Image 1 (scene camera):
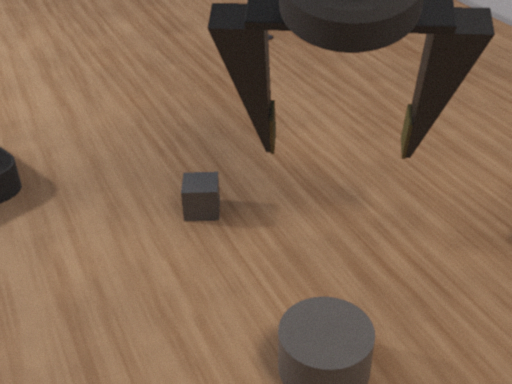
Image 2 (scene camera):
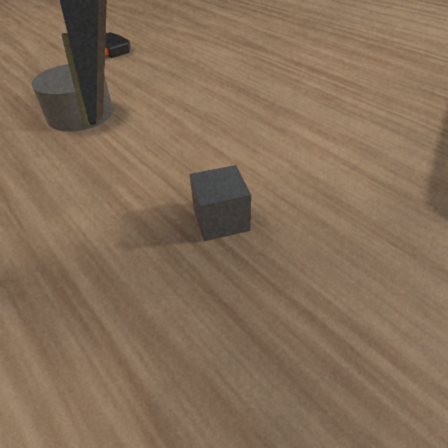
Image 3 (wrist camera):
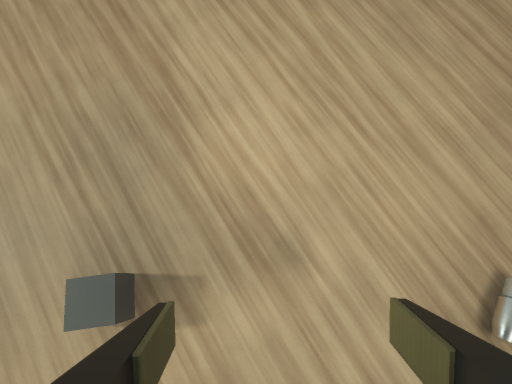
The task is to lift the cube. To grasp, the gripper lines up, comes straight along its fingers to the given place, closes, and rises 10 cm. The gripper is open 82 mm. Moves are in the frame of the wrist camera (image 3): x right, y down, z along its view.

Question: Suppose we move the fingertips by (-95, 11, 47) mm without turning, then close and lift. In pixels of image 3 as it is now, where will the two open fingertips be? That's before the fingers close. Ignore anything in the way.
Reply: (25, 304) and (176, 301)

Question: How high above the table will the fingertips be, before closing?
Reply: 15 mm

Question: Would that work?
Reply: Yes
